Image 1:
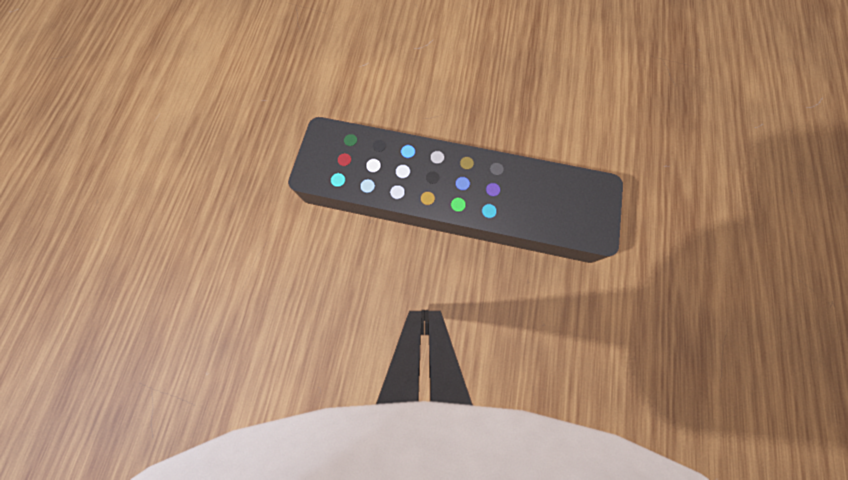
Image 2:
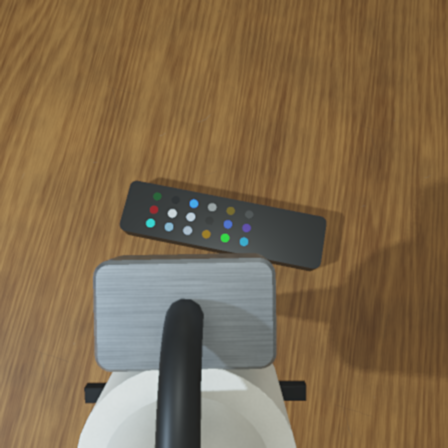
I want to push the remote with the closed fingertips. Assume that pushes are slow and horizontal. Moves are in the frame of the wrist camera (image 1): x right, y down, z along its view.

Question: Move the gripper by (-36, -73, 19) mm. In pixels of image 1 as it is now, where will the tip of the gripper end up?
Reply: (361, 176)

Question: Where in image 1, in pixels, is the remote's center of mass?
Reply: (453, 189)

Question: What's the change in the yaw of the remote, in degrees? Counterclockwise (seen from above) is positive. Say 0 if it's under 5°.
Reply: -14

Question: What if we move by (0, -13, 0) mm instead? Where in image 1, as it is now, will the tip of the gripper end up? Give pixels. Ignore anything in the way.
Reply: (424, 288)

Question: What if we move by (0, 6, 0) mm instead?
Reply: (424, 326)
